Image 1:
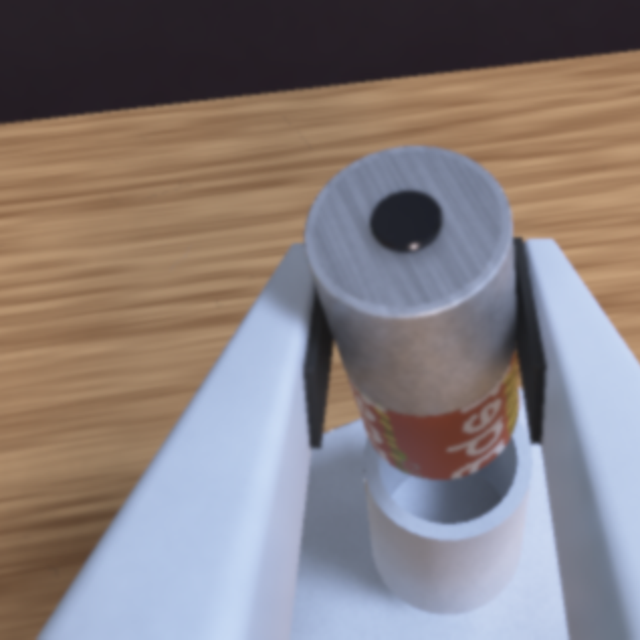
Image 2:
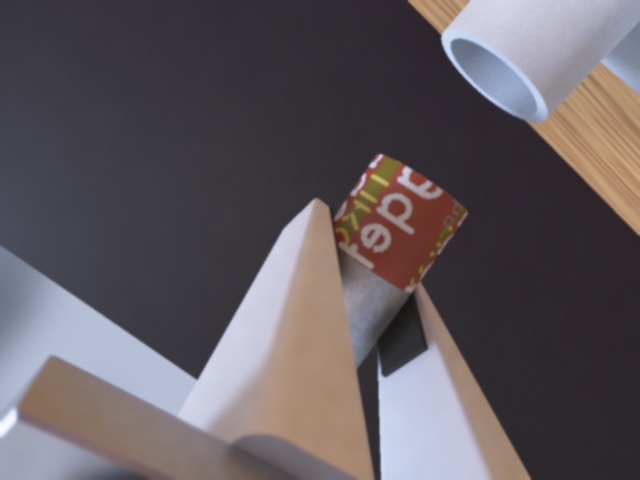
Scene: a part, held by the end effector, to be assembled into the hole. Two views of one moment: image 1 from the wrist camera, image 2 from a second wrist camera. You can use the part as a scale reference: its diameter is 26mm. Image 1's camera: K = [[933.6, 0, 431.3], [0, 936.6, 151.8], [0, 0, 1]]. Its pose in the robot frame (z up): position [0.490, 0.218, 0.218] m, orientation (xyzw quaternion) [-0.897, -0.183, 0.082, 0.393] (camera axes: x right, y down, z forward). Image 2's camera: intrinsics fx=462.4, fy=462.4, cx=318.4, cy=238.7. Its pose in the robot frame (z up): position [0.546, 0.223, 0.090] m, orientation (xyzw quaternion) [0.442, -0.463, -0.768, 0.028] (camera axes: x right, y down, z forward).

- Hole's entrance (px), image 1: (447, 456)
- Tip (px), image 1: (440, 402)
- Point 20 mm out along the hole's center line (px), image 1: (448, 398)
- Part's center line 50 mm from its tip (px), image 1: (407, 223)
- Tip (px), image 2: (422, 183)
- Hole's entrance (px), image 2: (492, 77)
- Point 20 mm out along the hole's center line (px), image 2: (435, 141)
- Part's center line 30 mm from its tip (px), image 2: (352, 283)
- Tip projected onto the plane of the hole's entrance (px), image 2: (512, 84)
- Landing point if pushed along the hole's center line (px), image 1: (440, 492)
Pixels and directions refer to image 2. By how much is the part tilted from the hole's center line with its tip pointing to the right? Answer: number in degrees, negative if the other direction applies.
-8
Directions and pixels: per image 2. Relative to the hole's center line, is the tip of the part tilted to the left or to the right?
Left
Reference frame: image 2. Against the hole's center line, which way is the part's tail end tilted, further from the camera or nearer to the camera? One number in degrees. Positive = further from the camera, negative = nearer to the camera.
-4
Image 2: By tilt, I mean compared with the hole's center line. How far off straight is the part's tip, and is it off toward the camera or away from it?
4°, away from the camera
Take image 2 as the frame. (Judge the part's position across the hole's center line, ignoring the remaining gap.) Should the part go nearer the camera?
No
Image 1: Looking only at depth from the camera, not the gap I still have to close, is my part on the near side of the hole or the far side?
It's on the near side.
